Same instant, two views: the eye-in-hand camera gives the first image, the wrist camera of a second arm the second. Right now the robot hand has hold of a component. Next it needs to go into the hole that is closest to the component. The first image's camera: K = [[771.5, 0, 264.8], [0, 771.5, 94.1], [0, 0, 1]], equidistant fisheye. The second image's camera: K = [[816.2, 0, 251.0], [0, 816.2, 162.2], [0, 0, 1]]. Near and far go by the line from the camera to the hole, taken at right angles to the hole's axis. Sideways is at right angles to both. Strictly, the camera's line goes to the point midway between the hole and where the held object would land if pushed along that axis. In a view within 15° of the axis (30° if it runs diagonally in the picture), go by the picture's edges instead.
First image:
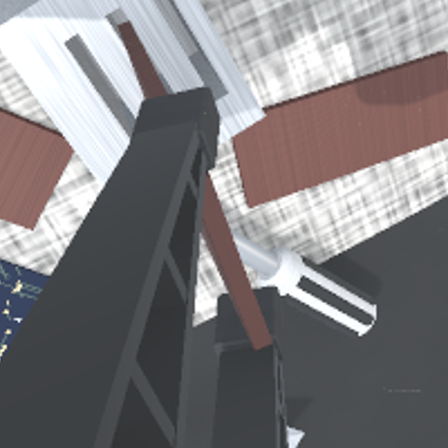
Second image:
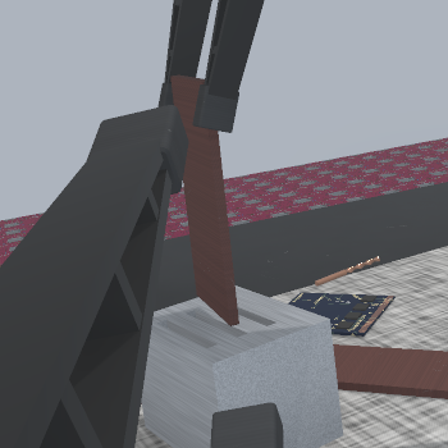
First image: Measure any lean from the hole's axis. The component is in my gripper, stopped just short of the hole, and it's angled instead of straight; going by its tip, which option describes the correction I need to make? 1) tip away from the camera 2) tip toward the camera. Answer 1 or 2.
2
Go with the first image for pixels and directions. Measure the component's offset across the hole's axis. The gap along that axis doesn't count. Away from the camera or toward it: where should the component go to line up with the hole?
Toward it
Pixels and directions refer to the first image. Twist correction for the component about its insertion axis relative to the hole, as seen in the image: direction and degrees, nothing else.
counterclockwise 12°
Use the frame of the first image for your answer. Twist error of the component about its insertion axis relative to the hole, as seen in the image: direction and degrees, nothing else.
clockwise 12°
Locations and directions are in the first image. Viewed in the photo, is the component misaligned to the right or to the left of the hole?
Left
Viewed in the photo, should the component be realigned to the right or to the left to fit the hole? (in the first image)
Right
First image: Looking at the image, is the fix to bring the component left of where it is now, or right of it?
The fix is to bring it right.
